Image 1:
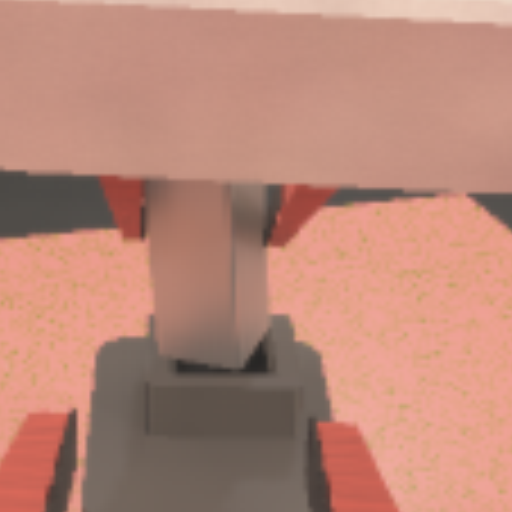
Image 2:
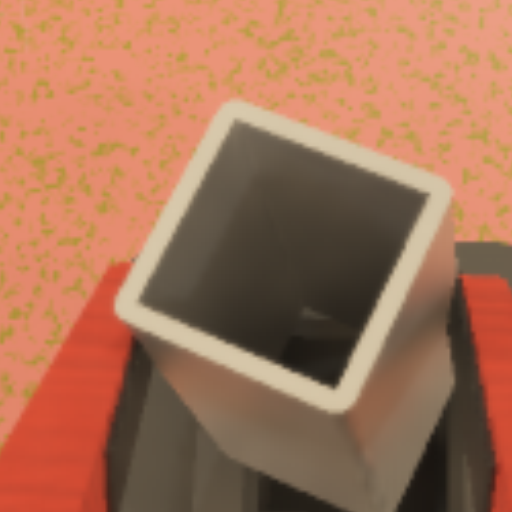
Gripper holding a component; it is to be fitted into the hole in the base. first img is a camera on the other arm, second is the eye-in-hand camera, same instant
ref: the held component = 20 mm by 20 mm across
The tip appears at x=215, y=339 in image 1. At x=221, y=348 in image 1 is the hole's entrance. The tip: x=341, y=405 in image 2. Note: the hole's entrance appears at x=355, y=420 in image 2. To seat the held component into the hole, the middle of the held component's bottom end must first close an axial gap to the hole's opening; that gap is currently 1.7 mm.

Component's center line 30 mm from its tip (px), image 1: x=206, y=221
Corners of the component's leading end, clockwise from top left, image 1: x=191, y=309, x=272, y=323, x=240, y=370, x=156, y=355
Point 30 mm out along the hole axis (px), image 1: x=227, y=226
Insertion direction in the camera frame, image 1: [-0.02, 0.85, 0.52]
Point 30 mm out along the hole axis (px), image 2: x=361, y=313
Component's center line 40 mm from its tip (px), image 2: x=293, y=275
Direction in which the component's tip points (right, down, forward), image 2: [0.13, 0.38, 0.92]
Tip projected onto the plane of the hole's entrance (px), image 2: x=341, y=411
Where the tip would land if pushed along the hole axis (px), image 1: x=214, y=345

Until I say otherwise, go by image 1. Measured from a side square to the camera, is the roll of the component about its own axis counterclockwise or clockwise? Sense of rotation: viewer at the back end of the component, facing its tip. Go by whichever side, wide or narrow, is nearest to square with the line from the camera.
Clockwise

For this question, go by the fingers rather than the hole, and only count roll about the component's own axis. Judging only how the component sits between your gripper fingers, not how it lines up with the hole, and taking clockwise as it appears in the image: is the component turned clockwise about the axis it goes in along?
Yes

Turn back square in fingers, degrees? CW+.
-24°

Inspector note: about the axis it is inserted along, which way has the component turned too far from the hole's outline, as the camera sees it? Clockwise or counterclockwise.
clockwise

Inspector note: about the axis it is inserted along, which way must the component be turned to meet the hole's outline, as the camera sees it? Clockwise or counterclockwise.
counterclockwise

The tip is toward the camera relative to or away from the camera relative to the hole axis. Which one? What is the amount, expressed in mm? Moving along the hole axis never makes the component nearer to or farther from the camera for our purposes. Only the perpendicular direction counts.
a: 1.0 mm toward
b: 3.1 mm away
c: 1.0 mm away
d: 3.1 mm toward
c

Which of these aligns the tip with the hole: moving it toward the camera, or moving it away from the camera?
Toward

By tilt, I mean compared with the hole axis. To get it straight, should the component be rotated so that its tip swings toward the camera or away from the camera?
Toward the camera

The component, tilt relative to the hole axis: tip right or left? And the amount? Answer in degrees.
Right, 6 degrees

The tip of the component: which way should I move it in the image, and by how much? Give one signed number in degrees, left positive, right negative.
6°

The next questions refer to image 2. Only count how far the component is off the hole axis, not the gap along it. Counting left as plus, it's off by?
1.6 mm

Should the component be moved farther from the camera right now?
No
